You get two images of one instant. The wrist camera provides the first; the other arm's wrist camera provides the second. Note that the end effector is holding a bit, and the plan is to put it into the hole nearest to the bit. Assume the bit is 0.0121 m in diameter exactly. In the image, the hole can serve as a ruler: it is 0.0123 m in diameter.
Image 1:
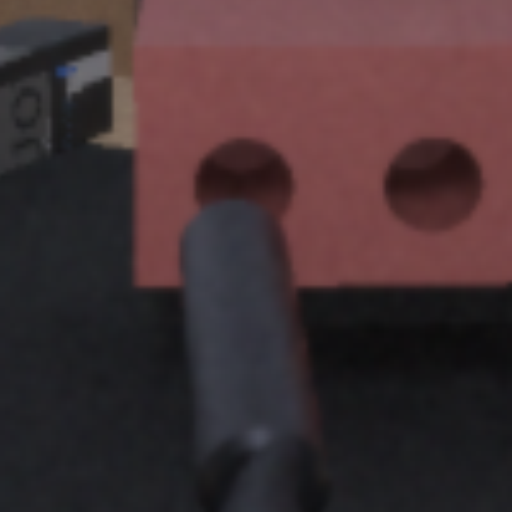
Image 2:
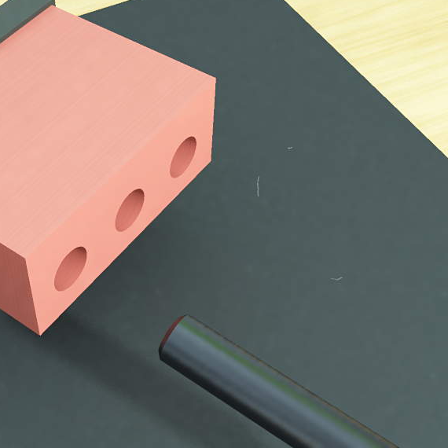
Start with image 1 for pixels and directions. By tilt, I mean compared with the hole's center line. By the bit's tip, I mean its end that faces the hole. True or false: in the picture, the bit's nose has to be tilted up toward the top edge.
False

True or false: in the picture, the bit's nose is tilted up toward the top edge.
True

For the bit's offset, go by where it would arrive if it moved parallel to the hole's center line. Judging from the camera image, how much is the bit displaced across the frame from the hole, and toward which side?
2 mm toward the left

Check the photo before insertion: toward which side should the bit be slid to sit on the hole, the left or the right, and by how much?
The right, 2 mm

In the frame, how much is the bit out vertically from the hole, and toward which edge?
1 mm, toward the top edge

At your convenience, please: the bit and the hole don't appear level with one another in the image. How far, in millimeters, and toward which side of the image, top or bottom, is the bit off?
Toward the top, 1 mm

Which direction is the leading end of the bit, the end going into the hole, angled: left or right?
left

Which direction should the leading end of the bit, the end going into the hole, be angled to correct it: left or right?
right

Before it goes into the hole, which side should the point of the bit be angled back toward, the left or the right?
It should be angled back toward the right.
